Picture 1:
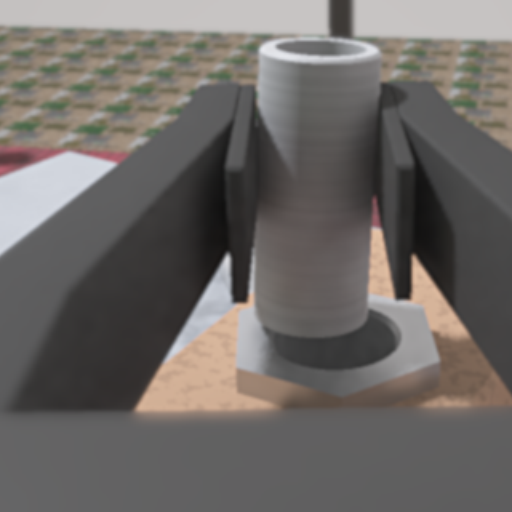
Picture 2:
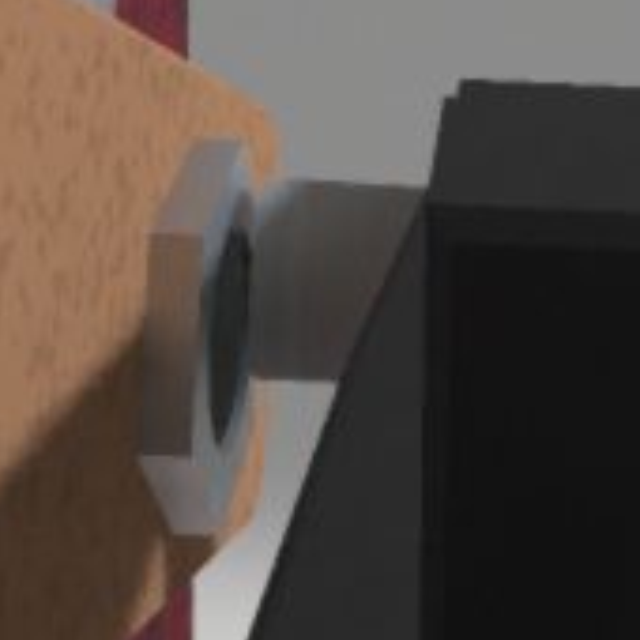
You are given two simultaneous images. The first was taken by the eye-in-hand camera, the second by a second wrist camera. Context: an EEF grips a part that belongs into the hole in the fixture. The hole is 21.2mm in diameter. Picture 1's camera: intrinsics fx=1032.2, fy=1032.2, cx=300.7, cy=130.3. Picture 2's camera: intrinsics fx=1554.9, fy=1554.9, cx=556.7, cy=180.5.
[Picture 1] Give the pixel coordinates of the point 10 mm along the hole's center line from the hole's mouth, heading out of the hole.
(334, 282)
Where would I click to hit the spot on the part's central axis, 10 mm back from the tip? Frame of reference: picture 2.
(361, 283)
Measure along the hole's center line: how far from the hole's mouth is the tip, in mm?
2 mm
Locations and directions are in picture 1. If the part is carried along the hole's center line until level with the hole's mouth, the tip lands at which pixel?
(310, 321)
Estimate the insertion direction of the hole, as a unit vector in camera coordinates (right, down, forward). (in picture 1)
[0.02, 0.95, 0.31]
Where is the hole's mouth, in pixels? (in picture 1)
(334, 334)
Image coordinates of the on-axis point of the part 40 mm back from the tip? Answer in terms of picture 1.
(319, 89)
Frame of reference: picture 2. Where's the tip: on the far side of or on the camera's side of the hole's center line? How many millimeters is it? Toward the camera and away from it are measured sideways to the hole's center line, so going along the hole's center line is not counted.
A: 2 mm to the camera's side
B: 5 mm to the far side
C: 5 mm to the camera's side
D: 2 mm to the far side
D
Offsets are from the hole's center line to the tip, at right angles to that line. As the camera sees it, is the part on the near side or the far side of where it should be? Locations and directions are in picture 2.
the far side
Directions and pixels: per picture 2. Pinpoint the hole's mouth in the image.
(232, 336)
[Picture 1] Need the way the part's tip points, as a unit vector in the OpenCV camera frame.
[-0.03, 0.97, 0.26]
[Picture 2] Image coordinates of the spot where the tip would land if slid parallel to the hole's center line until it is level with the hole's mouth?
(239, 276)
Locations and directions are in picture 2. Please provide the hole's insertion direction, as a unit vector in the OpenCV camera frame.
[-1.00, -0.04, -0.02]
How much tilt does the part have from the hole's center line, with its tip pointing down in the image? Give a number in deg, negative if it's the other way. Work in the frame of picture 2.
-1
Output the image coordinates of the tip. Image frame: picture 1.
(310, 311)
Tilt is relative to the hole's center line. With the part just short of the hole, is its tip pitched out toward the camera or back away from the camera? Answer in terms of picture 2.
Out toward the camera
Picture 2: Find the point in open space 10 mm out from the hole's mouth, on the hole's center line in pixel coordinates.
(335, 340)
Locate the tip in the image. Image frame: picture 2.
(260, 277)
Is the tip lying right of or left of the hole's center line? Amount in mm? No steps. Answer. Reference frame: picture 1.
Left, 4 mm
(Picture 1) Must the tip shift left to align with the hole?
No
